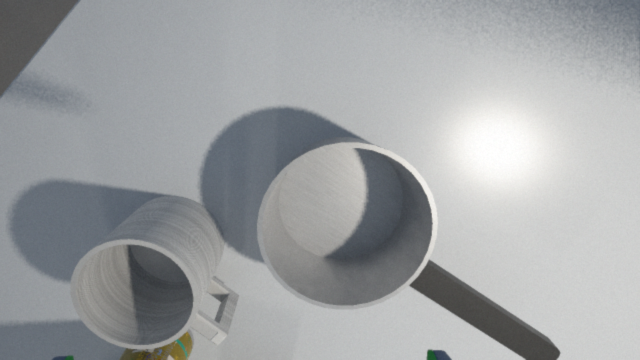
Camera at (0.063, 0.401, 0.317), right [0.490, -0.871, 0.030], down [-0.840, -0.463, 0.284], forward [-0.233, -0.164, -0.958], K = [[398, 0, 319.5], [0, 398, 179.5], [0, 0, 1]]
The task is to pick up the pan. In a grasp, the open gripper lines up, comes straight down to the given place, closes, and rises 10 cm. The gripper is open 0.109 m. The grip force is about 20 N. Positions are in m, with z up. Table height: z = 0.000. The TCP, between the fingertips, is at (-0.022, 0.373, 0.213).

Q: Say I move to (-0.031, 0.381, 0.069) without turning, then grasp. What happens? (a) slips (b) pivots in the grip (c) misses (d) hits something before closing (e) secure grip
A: c

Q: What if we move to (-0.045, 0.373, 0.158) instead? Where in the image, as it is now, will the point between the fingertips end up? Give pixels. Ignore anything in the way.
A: (246, 308)

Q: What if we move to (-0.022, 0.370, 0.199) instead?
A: (266, 332)
